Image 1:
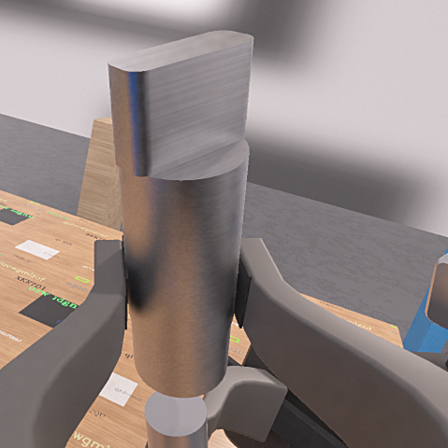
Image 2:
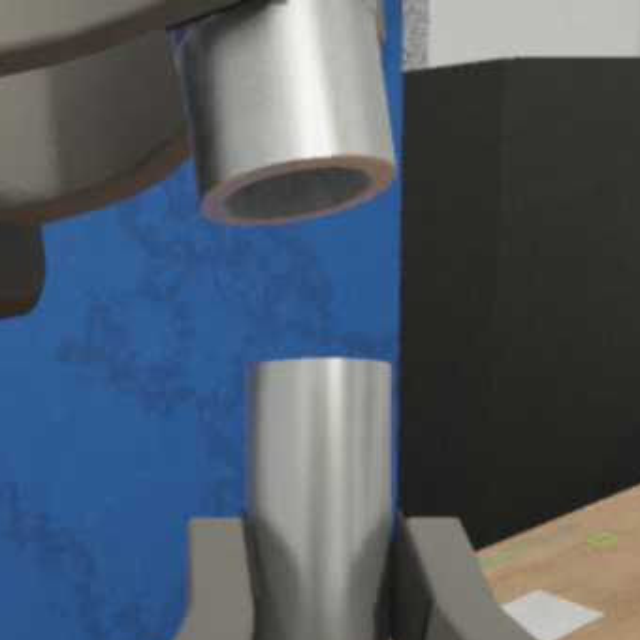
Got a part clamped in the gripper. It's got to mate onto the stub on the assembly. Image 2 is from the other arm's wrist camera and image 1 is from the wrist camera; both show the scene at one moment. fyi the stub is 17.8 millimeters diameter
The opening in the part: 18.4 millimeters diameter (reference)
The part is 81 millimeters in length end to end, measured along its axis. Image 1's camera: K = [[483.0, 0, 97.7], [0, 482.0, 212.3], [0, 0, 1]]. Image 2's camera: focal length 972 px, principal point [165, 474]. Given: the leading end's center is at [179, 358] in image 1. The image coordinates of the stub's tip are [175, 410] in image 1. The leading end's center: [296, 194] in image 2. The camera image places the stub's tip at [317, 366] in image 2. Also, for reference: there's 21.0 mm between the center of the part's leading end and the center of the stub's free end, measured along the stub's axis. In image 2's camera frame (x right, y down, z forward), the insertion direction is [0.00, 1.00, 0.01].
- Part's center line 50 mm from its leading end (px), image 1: [181, 199]
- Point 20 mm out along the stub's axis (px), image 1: [171, 357]
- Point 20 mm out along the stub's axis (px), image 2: [317, 204]
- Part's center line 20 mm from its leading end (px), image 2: [274, 36]
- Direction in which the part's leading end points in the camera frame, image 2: [0.13, 0.99, -0.03]
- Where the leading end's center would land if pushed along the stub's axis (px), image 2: [296, 366]
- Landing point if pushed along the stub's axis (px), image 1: [183, 414]

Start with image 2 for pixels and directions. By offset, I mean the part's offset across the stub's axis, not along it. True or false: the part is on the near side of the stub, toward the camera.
True

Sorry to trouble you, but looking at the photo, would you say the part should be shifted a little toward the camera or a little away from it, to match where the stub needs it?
away

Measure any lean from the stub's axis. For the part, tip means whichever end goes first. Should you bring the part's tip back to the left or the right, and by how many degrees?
The left, 7.9°

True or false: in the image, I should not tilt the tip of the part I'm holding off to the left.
False

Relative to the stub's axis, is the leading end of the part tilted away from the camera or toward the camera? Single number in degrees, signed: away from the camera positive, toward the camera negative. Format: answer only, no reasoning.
-1.2

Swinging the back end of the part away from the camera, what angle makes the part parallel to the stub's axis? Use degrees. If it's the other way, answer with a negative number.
-1.2

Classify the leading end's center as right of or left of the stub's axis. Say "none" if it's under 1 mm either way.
Left

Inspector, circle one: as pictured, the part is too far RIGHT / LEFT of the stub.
Left

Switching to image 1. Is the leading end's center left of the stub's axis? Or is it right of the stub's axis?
Right

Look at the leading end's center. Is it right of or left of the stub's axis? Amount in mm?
Right, 2 mm
